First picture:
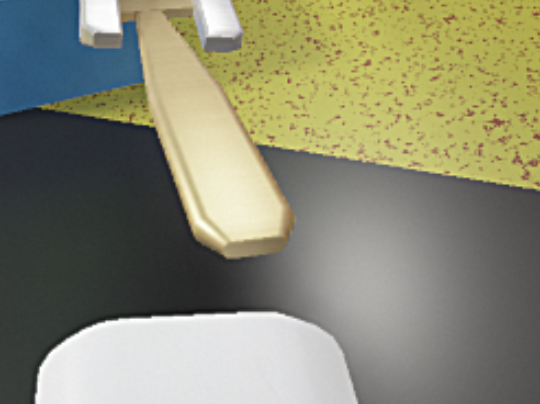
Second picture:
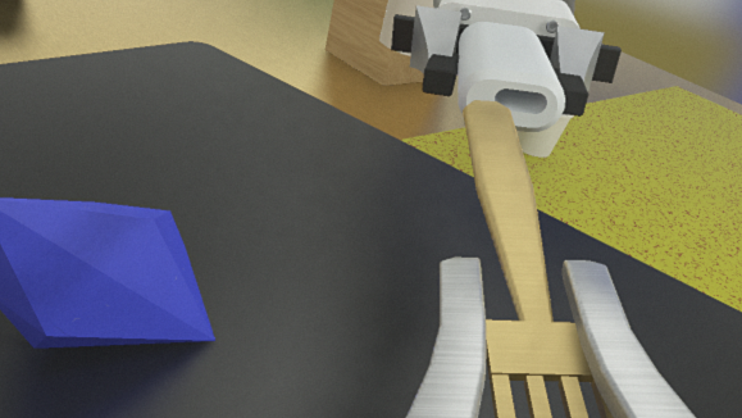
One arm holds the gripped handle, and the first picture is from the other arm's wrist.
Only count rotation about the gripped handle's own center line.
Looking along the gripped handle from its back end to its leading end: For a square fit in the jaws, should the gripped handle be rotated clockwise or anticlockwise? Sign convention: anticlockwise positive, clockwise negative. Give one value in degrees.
+5
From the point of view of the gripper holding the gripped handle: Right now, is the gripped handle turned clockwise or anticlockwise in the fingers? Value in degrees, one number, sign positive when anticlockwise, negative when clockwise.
-5
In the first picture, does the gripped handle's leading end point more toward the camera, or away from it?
toward
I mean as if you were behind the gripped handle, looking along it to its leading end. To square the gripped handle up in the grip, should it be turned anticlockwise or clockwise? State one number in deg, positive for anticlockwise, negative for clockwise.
+5
